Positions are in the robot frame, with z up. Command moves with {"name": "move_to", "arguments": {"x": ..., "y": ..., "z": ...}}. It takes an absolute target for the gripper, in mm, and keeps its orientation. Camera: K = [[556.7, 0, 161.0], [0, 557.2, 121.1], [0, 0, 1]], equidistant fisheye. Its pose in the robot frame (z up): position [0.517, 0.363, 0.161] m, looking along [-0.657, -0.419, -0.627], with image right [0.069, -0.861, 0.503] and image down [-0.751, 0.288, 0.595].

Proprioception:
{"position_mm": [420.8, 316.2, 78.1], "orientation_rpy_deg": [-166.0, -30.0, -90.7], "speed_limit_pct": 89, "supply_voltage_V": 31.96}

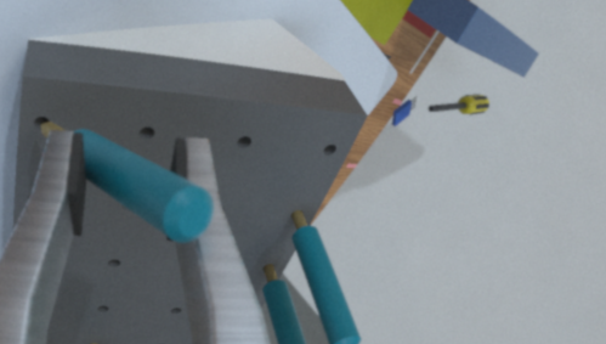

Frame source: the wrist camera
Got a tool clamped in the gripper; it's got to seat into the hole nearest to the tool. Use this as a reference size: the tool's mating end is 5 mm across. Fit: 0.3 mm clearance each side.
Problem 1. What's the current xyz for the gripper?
[420.8, 316.2, 78.1]
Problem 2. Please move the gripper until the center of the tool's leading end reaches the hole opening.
{"name": "move_to", "arguments": {"x": 417.2, "y": 314.5, "z": 73.3}}
